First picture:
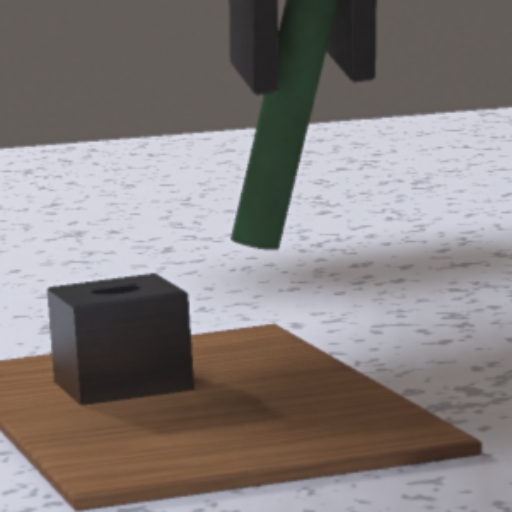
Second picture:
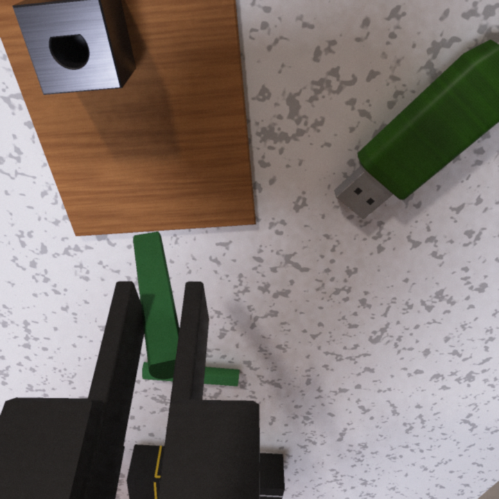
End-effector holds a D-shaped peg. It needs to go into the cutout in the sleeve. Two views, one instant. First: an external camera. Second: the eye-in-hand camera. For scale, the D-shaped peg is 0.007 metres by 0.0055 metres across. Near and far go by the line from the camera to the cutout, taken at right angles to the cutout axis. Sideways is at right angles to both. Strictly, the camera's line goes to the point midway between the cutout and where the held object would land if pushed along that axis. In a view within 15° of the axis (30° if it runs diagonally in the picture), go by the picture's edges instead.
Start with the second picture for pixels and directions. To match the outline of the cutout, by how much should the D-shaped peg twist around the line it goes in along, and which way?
Anticlockwise, 4°.

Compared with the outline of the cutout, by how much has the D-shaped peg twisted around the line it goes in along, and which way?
Clockwise, 4°.

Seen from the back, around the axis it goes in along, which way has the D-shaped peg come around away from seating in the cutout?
Clockwise

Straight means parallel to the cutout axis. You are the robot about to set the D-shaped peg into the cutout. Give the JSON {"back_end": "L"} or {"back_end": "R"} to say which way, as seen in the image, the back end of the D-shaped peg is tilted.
{"back_end": "R"}

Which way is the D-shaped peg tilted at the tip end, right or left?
Left

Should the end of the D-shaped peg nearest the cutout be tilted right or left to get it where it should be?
right

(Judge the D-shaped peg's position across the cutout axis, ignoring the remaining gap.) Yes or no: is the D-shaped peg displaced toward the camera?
No

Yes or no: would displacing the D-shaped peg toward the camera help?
Yes

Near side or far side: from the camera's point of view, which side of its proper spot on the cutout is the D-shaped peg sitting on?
Far side

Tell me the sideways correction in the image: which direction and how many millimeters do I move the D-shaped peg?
Left, 35 mm

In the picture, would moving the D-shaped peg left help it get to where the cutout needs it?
Yes

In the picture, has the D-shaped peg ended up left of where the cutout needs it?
No
